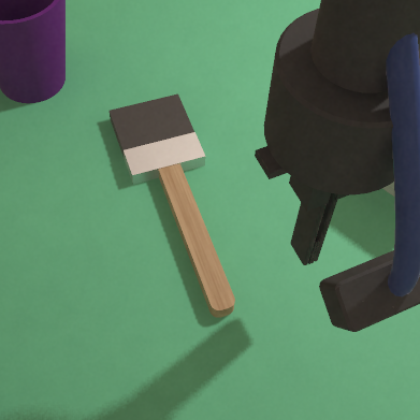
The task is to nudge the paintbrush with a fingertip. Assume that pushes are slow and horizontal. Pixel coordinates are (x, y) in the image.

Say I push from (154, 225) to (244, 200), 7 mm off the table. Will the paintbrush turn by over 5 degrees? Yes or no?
Yes
